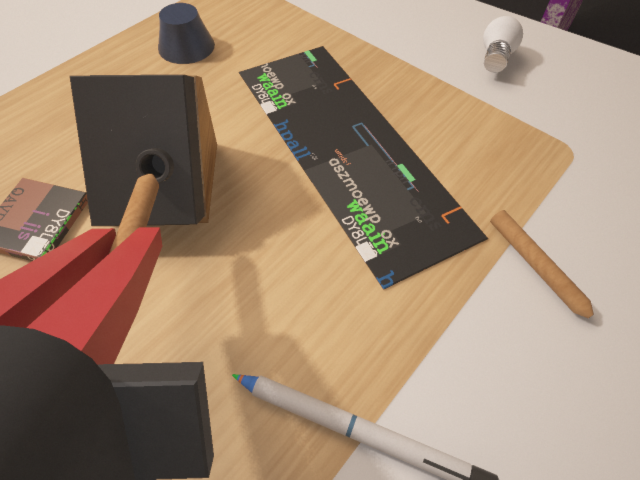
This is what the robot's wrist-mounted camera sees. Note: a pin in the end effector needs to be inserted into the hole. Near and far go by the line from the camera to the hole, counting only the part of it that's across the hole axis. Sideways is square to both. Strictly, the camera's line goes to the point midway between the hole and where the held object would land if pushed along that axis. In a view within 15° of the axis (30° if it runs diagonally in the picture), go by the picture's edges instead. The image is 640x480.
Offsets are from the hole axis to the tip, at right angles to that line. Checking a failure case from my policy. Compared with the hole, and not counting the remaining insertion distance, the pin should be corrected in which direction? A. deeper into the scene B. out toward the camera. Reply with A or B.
B

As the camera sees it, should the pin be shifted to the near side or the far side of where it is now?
the near side

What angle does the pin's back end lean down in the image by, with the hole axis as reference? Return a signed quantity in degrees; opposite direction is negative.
27

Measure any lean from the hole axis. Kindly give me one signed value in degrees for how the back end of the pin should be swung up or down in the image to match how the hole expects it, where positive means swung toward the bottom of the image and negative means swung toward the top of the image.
-27°
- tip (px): [150, 176]
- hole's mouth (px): [152, 166]
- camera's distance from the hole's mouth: 21.0 cm
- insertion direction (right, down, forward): [-0.04, -0.27, 0.96]
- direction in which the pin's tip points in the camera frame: [-0.04, -0.70, 0.71]
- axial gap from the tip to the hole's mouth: 1.9 mm
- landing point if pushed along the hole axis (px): [152, 176]
